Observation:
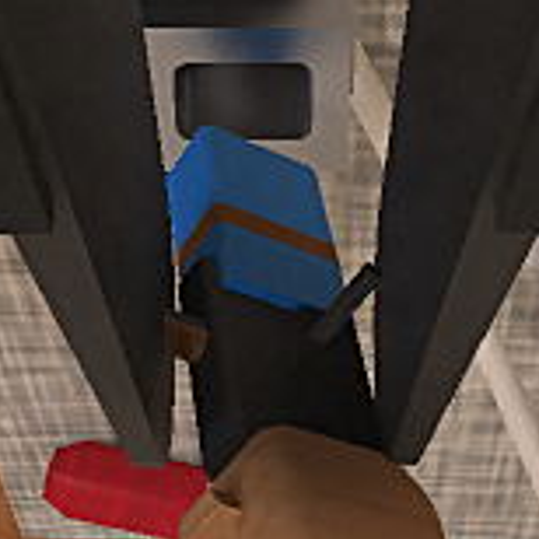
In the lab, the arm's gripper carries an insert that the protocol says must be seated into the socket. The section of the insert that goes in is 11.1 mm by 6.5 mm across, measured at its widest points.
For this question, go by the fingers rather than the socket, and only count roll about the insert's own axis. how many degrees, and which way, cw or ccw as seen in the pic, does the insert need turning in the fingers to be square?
32° ccw
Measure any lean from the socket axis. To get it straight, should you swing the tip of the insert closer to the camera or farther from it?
farther
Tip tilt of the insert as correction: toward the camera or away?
As correction, the tip should be tilted 7° away from the camera.
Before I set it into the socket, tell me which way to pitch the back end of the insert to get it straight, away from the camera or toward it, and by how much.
Toward the camera by 7°
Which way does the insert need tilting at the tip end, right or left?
Right
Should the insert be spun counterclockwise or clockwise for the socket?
Counterclockwise
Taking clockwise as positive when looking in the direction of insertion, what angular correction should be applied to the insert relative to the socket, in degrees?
-32°
